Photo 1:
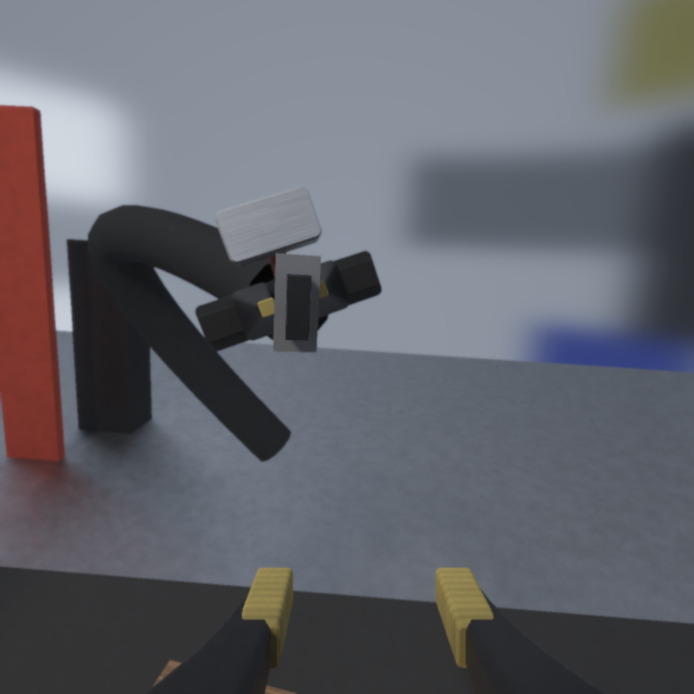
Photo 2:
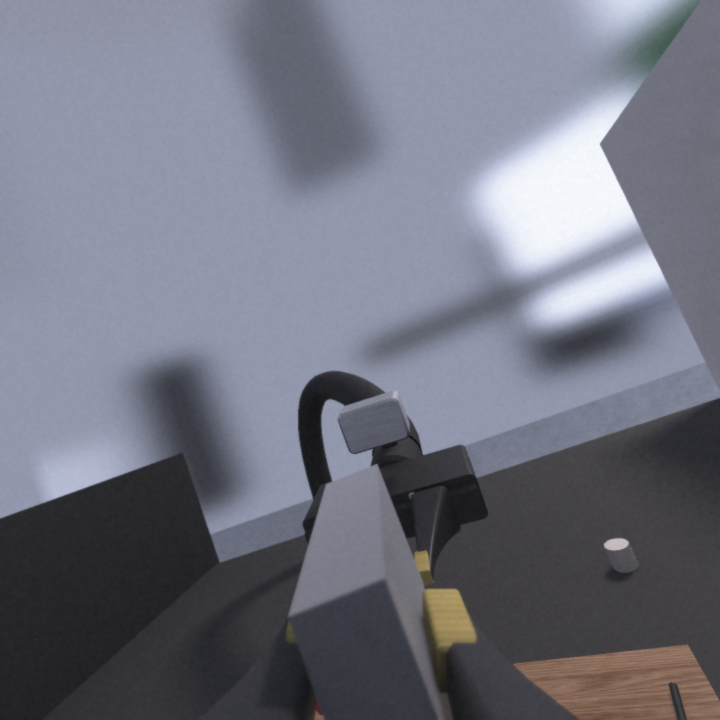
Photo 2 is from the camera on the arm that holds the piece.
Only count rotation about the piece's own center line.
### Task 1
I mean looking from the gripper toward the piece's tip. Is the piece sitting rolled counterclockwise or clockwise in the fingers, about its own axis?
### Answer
counterclockwise
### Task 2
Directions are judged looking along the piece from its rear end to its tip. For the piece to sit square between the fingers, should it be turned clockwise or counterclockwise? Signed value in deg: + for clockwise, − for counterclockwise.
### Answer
21.4
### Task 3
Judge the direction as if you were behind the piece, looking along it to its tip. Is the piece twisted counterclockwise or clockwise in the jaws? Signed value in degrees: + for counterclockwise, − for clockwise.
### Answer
21.4
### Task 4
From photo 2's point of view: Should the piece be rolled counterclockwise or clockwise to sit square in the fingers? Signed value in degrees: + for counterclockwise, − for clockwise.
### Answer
-21.4
